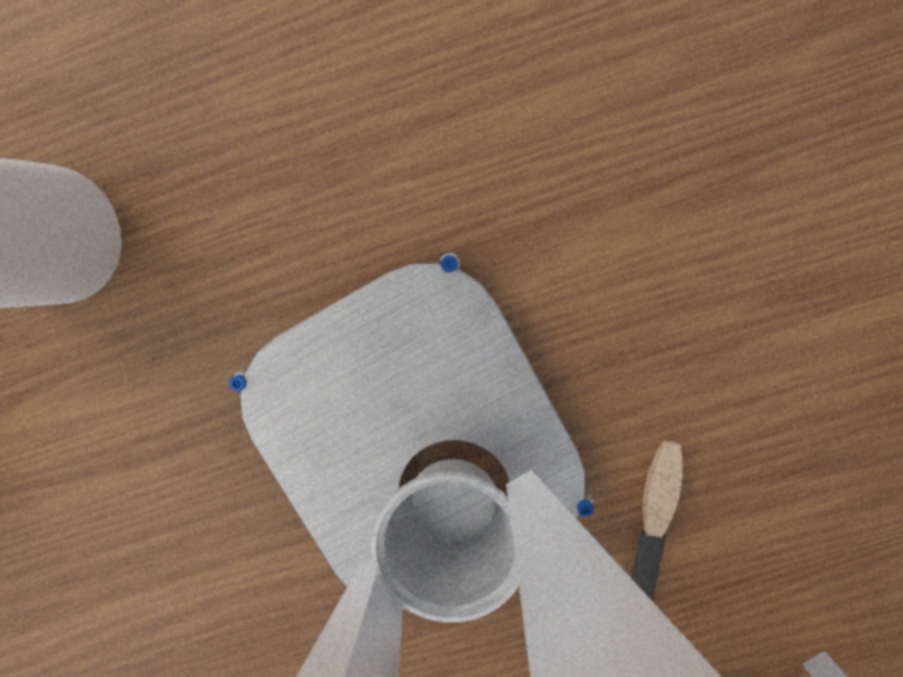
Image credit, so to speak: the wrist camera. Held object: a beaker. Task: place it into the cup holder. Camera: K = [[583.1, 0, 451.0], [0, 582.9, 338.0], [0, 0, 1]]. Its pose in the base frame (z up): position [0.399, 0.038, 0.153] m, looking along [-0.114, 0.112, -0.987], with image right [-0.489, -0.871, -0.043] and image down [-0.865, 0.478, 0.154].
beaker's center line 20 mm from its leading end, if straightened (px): [450, 540]
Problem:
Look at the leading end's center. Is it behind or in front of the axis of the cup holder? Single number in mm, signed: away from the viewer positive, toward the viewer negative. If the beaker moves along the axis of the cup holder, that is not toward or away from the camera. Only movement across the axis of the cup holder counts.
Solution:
2
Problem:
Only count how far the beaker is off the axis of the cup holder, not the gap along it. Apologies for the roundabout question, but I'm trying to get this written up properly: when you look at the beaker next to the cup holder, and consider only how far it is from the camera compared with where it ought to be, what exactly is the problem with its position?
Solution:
It's too far from the camera
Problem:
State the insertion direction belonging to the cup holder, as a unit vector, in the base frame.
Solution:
[0.00, 0.00, -1.00]
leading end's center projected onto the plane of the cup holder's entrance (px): [453, 501]
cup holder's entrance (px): [454, 494]
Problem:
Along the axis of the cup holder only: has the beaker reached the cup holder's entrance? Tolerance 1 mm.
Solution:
yes
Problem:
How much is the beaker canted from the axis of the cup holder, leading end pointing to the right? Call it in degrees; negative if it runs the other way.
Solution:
0
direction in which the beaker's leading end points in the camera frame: [0.04, -0.15, 0.99]
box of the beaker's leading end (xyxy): [409, 459, 498, 543]
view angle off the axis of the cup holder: 24°
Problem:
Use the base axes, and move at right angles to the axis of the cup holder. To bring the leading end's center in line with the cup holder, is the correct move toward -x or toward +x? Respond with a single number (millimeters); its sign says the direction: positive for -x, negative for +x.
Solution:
-2
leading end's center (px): [453, 501]
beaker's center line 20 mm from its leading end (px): [450, 539]
